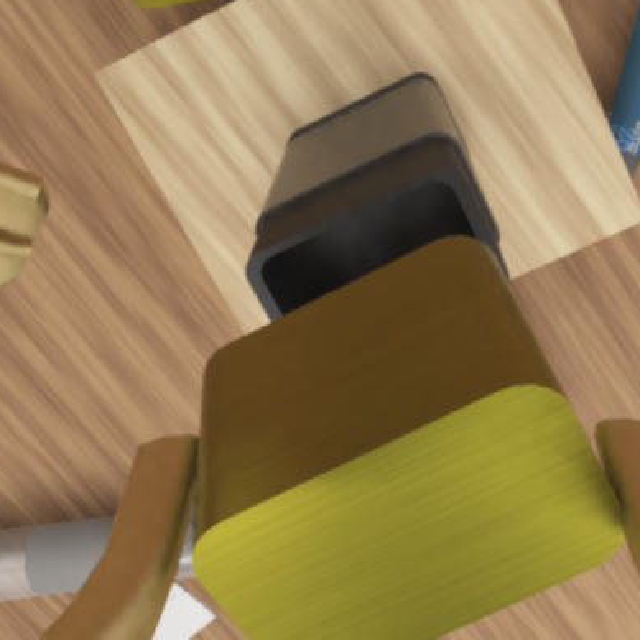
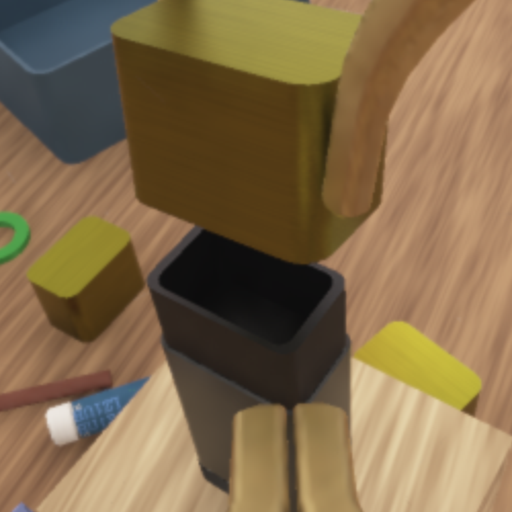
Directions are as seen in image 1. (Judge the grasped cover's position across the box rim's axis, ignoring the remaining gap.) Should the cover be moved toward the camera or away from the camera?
toward the camera
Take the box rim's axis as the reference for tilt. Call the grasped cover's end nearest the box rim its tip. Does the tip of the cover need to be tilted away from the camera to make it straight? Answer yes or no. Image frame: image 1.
yes
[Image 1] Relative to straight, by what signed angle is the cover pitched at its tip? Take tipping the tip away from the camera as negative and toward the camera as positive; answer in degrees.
+9°
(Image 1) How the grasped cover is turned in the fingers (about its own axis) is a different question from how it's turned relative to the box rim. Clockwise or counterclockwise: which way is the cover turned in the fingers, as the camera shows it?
counterclockwise
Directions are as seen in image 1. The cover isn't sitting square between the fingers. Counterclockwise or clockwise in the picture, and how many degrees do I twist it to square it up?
Clockwise, 24°
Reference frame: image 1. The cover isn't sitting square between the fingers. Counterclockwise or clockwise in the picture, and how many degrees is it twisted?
Counterclockwise, 24°
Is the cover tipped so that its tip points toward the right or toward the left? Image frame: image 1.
Its tip points toward the left.
